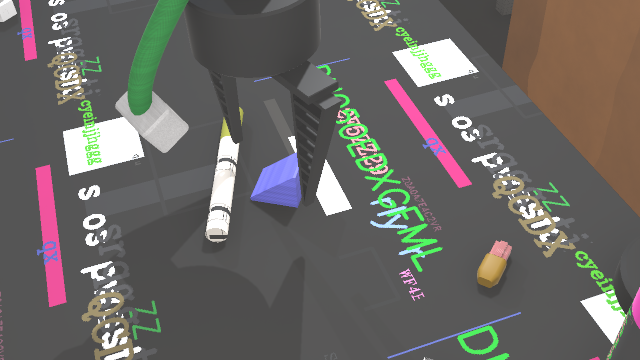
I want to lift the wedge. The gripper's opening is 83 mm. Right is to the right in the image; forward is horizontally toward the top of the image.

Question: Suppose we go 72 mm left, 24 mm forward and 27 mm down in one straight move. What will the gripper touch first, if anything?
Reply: The marker
